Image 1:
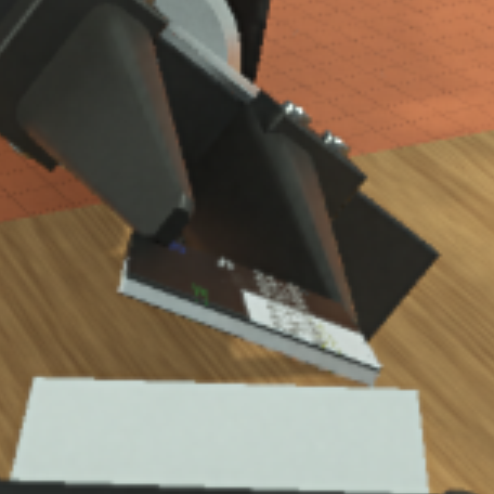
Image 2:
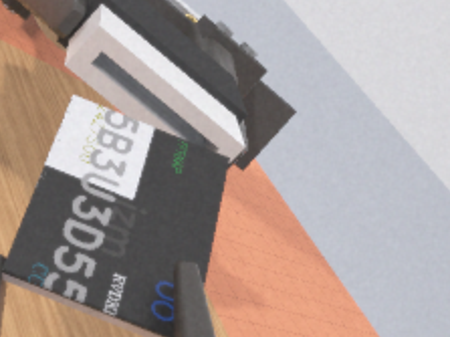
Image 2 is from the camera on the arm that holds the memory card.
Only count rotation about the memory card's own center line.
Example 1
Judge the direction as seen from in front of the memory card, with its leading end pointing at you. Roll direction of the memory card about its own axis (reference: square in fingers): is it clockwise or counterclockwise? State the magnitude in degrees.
counterclockwise, 16.8°
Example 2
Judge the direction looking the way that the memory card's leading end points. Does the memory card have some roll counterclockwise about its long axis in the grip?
no
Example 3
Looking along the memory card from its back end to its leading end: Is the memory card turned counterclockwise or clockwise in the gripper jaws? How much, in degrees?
clockwise, 16.8°
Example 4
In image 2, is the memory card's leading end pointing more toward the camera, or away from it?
away
